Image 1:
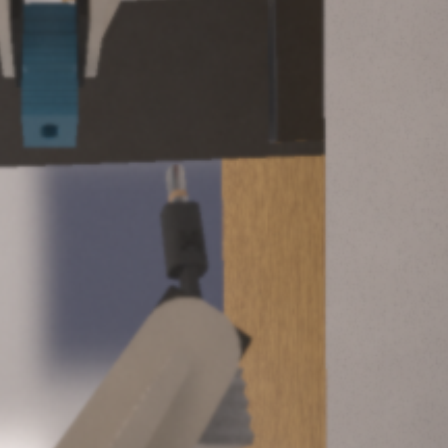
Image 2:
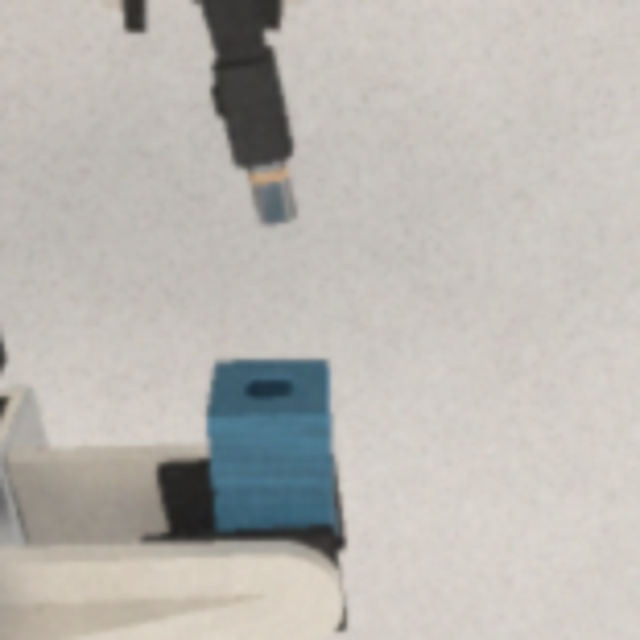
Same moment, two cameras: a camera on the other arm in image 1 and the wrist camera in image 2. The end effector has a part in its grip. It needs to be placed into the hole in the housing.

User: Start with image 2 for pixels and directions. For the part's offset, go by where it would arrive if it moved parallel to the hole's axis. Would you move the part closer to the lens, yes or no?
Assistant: Yes
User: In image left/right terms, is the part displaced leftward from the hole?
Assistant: No
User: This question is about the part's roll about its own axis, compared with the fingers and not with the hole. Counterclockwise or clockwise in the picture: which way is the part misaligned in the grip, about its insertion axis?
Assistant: clockwise
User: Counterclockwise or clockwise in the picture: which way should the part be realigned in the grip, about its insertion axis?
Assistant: counterclockwise
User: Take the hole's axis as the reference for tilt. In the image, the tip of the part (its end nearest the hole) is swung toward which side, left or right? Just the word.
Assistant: right
